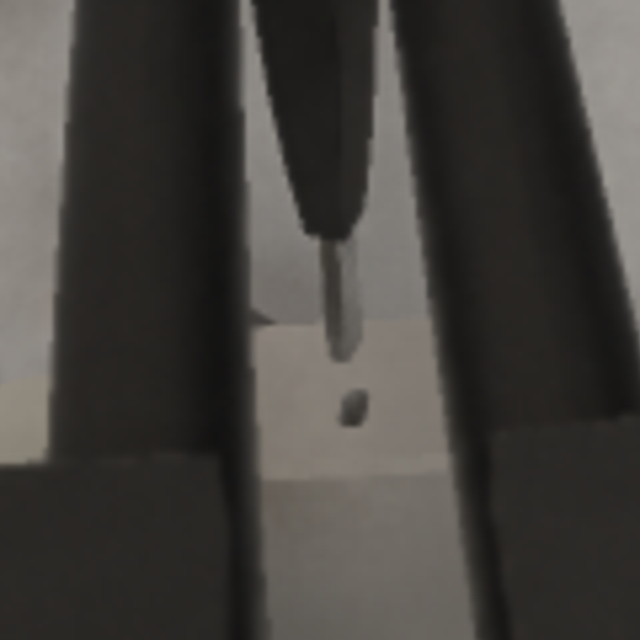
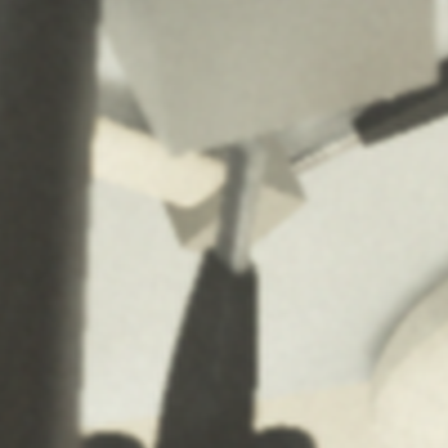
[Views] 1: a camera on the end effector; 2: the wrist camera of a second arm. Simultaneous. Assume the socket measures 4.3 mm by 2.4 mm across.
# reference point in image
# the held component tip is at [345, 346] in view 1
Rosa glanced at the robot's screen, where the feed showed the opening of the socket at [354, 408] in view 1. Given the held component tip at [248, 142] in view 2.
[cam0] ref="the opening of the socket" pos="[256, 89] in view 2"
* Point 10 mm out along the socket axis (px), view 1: [325, 326]
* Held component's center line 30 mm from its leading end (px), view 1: [322, 68]
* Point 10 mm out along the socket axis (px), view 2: [261, 169]
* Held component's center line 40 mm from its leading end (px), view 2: [205, 433]
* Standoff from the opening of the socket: 7 mm
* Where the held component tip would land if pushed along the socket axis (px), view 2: [244, 87]
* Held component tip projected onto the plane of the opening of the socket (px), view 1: [365, 402]

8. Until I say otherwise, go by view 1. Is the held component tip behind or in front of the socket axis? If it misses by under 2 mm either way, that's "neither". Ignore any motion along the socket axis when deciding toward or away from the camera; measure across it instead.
neither

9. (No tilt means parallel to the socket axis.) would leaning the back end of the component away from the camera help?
yes

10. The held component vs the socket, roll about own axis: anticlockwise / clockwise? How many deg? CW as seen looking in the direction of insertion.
Unclear from this view: somewhere between 40° clockwise and 3° clockwise. I'd look again from closer, or from another side.

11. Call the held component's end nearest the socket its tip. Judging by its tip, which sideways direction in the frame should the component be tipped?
Right
